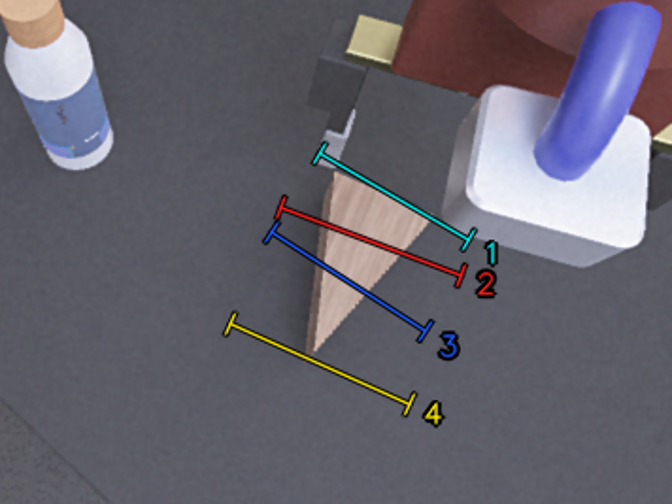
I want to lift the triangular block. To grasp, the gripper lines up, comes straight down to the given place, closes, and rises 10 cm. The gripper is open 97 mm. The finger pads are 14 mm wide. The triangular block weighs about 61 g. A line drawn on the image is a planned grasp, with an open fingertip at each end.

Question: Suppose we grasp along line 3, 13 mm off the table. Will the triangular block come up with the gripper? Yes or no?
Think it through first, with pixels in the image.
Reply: Open fingertips: [271, 232] and [425, 331]
Way in: clear.
The fingers overlap it by 23 mm from their tips.
Width at the pads: 33 mm
Once gripped, the pads press on it about 15° from head-on.
Weight: about 61 g
Center of mass: [355, 253], 15 mm horizontally from the middle of where it's gripped
The pads can hold that.
Answer: Yes
